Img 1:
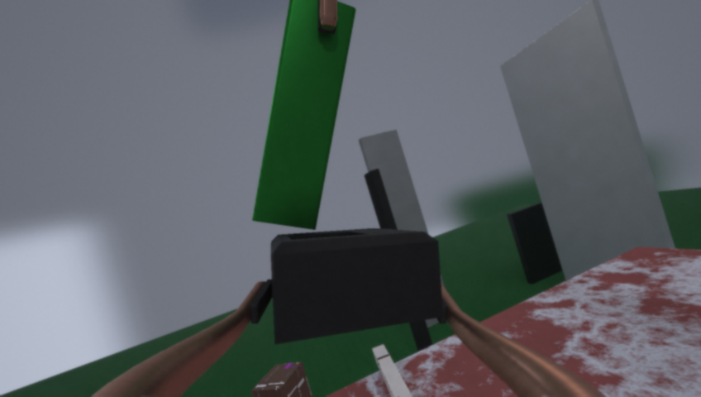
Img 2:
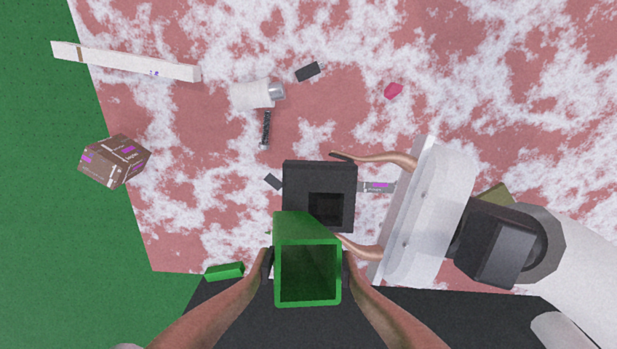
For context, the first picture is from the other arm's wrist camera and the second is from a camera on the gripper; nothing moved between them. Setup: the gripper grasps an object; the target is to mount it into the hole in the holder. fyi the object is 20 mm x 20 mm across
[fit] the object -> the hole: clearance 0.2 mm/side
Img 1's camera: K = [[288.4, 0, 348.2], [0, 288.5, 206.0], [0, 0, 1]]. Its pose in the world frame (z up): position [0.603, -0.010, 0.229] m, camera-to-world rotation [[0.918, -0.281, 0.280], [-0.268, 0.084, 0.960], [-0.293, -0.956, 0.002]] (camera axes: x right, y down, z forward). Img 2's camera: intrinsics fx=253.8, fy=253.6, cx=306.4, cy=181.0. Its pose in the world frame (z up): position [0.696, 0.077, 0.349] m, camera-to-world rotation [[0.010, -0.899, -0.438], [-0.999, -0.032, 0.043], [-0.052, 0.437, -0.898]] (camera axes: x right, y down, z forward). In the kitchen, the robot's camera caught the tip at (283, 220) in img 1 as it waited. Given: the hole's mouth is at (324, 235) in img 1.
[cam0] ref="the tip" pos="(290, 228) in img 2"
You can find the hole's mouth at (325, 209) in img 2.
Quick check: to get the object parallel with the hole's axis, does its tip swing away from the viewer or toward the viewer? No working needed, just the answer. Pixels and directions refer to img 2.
Toward
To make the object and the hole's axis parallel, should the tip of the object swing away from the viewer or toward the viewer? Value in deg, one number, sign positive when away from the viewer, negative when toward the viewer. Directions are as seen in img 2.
-12
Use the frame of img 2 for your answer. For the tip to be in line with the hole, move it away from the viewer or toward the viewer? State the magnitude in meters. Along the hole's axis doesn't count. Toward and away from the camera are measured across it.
Toward, 0.0103 m
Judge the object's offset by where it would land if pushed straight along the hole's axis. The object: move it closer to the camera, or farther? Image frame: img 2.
Closer
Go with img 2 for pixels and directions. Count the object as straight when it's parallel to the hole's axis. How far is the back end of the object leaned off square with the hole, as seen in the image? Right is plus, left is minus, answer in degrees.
9°
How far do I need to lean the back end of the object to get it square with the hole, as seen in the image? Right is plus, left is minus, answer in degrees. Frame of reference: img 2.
-9°
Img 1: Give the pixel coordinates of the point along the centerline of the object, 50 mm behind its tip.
(309, 74)
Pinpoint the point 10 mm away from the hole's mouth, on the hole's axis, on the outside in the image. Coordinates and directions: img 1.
(323, 200)
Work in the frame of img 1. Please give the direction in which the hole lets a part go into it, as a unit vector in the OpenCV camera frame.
[0.06, 1.00, -0.04]
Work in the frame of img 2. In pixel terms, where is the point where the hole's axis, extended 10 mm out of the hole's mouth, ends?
(326, 215)
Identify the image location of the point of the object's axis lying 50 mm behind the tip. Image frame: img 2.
(300, 253)
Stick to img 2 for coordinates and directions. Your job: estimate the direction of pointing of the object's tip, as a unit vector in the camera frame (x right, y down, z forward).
[-0.15, -0.01, 0.99]
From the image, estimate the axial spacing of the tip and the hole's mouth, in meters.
0.0047 m
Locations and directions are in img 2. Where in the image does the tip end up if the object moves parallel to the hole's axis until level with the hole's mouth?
(290, 225)
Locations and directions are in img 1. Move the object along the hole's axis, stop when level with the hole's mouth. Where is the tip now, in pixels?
(284, 234)
